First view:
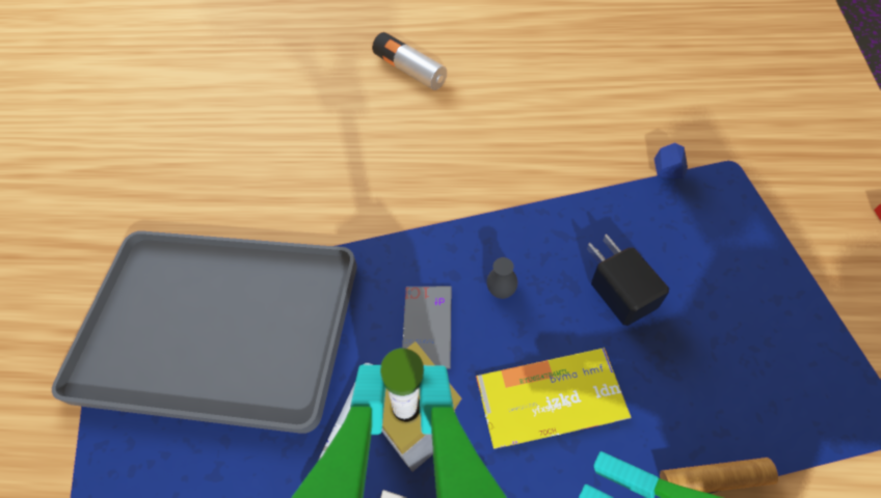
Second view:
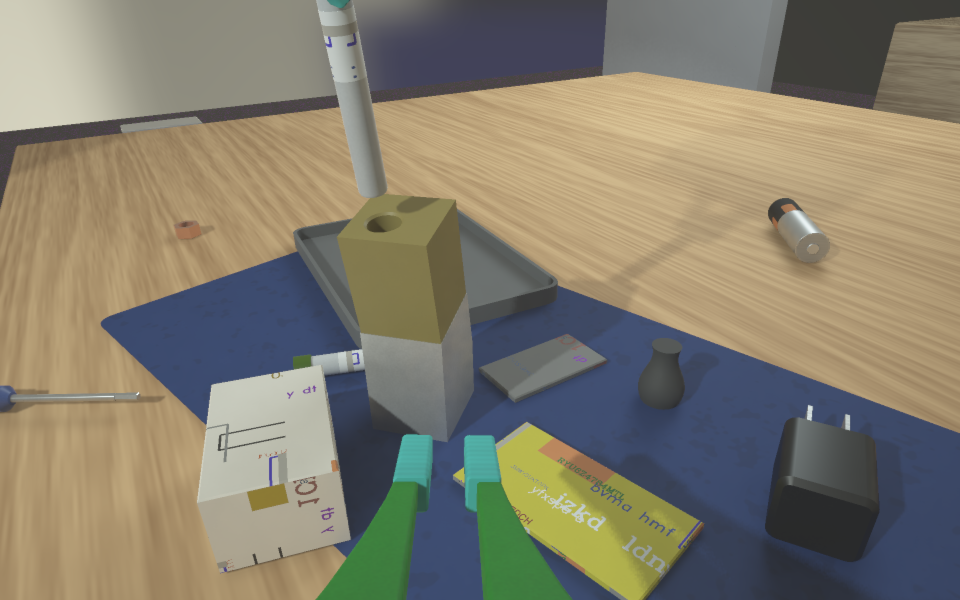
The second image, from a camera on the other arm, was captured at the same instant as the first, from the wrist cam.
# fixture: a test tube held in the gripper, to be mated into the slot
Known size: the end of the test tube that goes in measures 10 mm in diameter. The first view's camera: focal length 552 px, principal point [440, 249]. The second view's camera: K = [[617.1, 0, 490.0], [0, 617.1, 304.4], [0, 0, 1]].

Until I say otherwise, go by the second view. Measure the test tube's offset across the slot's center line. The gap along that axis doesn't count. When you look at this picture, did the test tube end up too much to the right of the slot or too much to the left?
left

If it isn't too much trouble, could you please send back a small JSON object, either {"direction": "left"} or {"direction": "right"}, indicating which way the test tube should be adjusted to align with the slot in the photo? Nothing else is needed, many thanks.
{"direction": "right"}
